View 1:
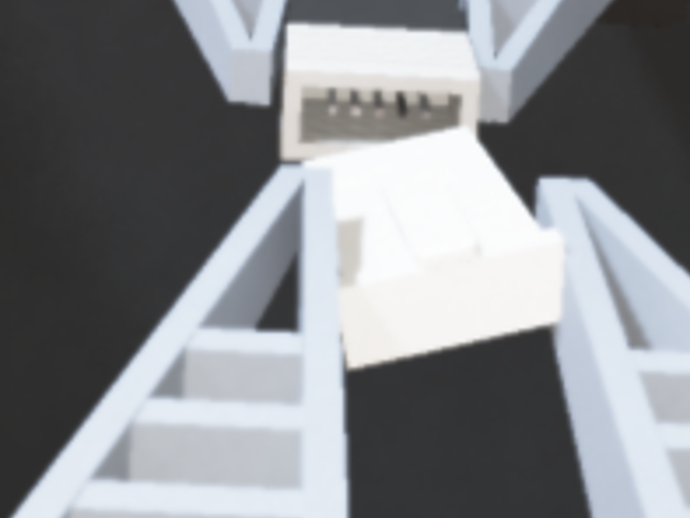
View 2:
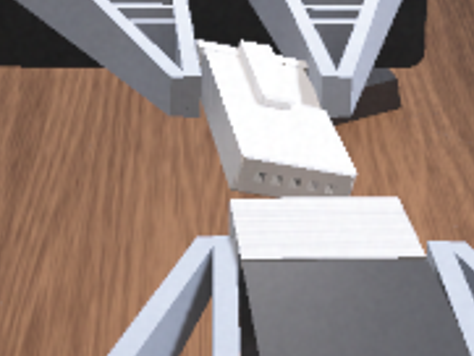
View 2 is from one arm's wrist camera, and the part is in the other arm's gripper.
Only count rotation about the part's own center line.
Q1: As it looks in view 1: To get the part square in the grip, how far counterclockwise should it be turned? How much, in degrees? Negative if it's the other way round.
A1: -14
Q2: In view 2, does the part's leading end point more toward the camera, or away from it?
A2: Toward
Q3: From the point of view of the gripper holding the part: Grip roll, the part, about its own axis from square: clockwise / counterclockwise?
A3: Counterclockwise
